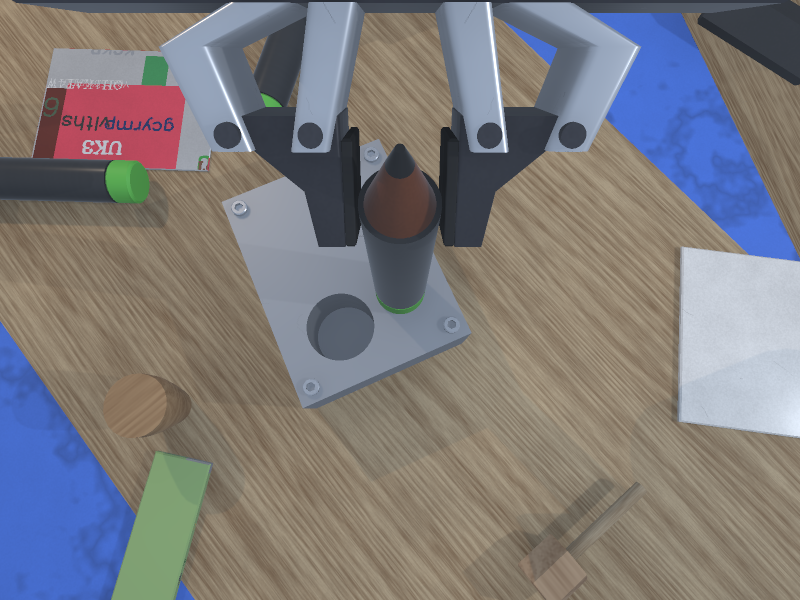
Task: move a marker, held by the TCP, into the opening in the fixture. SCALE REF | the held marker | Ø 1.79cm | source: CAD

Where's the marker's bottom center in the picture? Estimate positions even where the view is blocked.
[400, 290]
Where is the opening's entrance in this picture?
[340, 326]
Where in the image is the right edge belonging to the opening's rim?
[374, 326]
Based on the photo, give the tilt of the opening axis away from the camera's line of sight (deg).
11.5°
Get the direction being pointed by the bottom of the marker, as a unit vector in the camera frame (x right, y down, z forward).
[0.00, 0.21, 0.98]
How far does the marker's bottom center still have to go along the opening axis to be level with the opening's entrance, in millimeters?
Unclear from nearly end-on: probably 0 to 13 mm. A look from the side would settle it.
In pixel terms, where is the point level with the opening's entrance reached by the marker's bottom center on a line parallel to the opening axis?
[400, 290]
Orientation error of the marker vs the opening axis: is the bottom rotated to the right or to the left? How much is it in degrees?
0.0°
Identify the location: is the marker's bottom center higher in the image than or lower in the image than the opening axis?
higher
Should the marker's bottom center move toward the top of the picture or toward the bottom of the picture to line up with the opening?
down
